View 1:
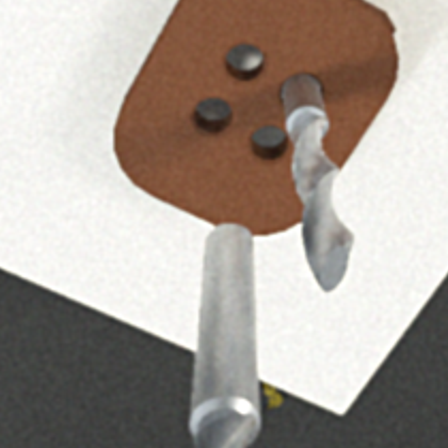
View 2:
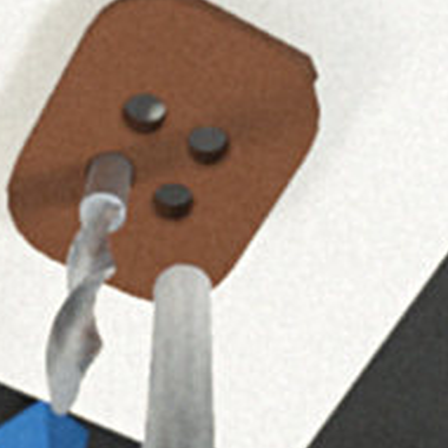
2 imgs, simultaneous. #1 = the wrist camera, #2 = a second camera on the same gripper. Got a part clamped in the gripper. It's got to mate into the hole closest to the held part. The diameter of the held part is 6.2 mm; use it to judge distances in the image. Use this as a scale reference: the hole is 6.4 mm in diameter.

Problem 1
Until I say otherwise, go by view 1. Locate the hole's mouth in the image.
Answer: (213, 117)
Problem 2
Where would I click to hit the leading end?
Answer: (229, 242)
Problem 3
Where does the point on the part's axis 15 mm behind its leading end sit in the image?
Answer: (227, 326)
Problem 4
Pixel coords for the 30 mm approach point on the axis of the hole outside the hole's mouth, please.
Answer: (205, 216)
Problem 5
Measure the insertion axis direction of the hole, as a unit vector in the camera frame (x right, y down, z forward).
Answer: [-0.04, -0.32, 0.95]
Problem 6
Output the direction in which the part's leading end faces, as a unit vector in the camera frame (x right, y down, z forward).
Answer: [-0.04, -0.32, 0.95]
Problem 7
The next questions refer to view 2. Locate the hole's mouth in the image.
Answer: (207, 148)
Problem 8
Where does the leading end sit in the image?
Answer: (183, 286)
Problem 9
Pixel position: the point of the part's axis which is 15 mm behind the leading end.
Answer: (181, 378)
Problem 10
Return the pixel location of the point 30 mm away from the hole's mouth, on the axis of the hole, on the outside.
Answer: (210, 256)
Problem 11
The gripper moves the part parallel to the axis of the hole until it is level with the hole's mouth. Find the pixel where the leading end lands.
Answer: (186, 148)
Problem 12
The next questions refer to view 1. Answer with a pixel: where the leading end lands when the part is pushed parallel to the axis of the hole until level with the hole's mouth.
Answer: (232, 116)
